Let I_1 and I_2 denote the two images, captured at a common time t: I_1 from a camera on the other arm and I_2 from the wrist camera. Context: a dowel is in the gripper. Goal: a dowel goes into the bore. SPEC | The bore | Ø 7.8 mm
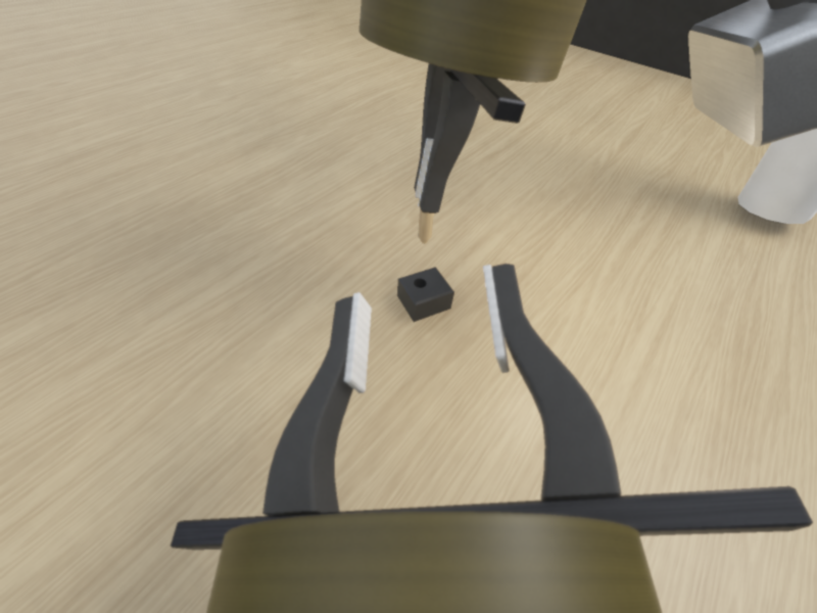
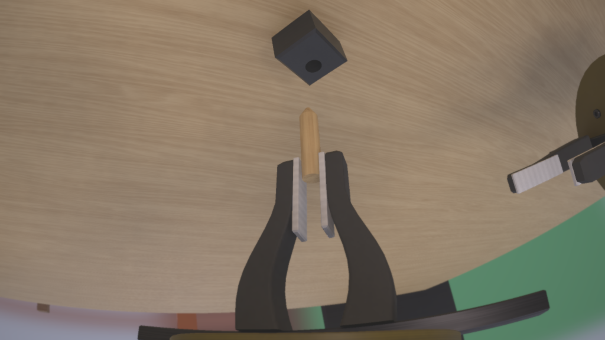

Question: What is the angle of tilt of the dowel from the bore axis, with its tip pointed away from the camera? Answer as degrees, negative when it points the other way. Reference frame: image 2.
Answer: -1
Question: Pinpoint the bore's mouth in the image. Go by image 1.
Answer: (420, 283)
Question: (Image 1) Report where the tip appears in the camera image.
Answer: (424, 242)
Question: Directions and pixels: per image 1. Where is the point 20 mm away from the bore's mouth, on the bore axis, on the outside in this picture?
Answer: (423, 258)
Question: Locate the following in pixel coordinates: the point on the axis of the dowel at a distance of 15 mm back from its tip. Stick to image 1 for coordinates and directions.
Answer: (426, 219)
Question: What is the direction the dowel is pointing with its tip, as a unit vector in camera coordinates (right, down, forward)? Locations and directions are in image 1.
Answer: [-0.05, 0.74, 0.67]
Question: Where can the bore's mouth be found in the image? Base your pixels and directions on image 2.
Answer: (313, 66)
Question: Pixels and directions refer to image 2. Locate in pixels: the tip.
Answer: (307, 109)
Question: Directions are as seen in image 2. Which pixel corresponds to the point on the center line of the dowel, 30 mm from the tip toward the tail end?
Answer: (312, 172)
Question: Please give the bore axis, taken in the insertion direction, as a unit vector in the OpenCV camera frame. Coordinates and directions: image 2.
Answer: [-0.16, -0.84, 0.51]
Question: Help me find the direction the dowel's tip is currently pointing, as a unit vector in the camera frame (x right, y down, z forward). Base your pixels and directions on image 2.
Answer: [-0.04, -0.87, 0.49]
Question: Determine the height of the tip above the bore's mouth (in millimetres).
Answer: 25.0 mm
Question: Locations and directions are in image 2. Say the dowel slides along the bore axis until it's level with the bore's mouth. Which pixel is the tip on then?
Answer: (298, 69)
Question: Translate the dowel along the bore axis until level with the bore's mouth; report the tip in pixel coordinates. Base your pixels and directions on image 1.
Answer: (420, 274)
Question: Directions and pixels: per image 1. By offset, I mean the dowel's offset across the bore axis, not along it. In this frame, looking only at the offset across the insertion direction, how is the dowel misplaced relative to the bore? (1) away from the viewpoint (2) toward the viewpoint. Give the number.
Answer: 1
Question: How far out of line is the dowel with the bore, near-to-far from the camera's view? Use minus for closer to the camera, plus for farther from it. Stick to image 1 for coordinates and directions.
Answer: +7.1 mm
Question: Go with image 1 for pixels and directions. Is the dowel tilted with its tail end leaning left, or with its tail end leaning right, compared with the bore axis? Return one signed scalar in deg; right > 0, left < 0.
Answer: -1
